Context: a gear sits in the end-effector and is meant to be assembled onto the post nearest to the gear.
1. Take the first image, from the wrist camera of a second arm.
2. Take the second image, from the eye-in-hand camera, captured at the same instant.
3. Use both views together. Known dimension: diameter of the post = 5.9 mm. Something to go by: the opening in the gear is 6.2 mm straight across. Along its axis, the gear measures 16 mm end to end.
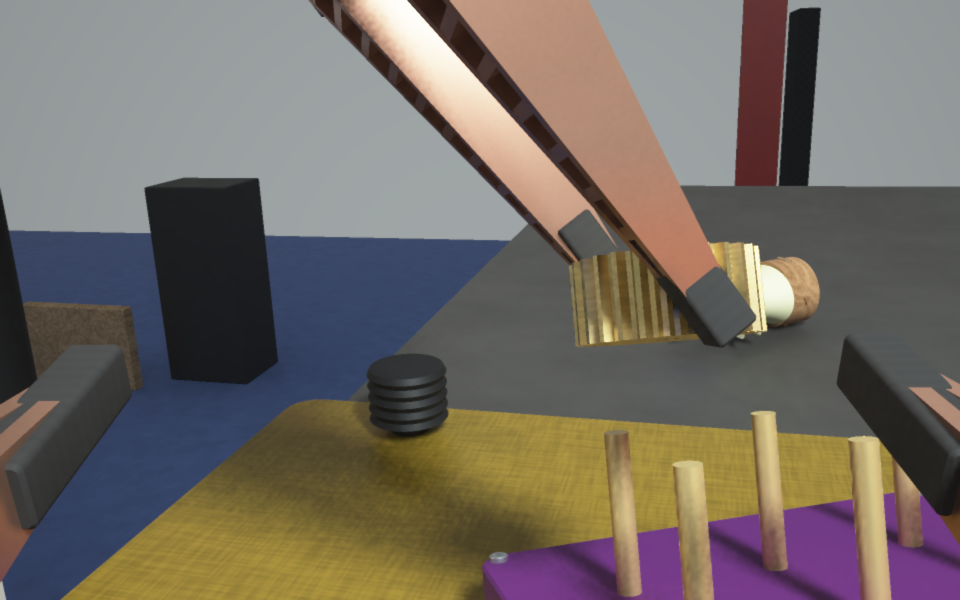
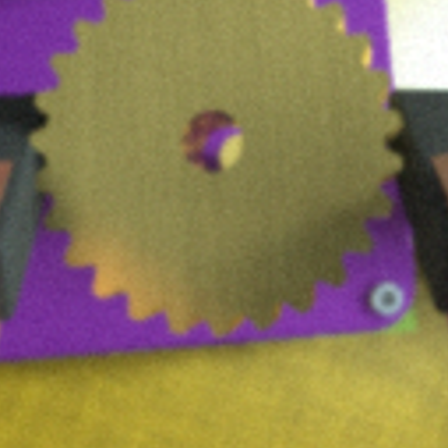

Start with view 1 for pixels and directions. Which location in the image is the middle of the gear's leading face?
(669, 339)
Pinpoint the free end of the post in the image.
(687, 464)
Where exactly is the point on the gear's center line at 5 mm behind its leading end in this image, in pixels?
(667, 314)
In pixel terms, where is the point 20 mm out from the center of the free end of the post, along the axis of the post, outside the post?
(679, 364)
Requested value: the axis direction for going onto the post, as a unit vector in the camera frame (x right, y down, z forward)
[0.09, 1.00, 0.03]
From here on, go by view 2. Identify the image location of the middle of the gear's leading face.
(229, 153)
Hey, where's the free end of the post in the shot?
(241, 155)
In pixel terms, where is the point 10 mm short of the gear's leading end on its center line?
(219, 146)
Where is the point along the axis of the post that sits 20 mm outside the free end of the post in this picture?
(244, 147)
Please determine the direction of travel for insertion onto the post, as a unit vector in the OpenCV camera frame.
[0.01, 0.15, 0.99]
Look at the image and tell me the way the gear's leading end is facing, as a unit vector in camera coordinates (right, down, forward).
[0.12, 0.18, 0.98]
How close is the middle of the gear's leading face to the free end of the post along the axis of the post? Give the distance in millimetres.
25.0 mm
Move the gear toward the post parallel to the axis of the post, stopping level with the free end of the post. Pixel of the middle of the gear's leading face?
(228, 162)
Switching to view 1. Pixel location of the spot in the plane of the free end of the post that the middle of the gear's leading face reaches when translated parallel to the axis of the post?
(679, 462)
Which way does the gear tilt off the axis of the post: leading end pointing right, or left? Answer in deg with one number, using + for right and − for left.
1
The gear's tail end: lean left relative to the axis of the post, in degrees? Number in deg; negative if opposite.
1
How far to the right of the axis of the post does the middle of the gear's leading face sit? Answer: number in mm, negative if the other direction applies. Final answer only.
-1.5
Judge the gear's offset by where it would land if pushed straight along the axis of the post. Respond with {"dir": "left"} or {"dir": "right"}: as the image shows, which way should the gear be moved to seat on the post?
{"dir": "right"}
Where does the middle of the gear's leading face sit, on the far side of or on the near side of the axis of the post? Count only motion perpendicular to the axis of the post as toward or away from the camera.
far side
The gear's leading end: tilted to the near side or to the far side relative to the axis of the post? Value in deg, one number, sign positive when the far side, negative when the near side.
-7
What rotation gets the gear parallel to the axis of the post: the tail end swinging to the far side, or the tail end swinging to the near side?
near side
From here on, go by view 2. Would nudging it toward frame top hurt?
No
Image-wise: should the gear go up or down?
Up
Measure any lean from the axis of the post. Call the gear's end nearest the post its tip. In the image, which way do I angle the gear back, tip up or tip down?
Tip up
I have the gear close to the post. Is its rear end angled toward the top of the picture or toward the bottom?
Top
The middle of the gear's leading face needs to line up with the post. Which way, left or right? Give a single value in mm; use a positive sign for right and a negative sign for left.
1.8
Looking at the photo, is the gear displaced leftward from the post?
Yes
